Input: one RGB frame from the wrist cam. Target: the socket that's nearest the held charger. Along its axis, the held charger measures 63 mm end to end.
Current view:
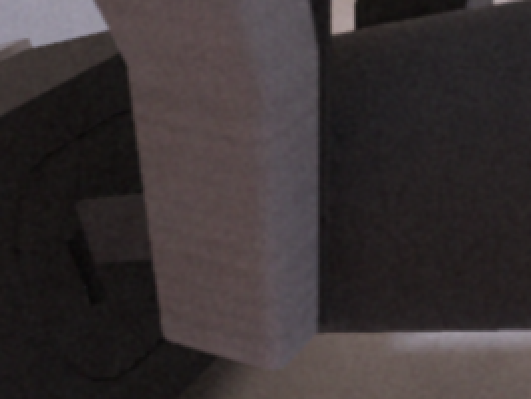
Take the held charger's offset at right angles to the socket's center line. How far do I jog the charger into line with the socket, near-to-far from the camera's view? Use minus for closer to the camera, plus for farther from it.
+1.3 mm

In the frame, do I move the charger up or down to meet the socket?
down

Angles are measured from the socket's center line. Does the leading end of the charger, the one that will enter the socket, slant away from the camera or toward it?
away

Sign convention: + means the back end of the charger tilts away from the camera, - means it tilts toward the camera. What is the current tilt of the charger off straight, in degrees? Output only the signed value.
-1.9

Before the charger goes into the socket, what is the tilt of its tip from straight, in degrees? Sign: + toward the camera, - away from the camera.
-1.9°
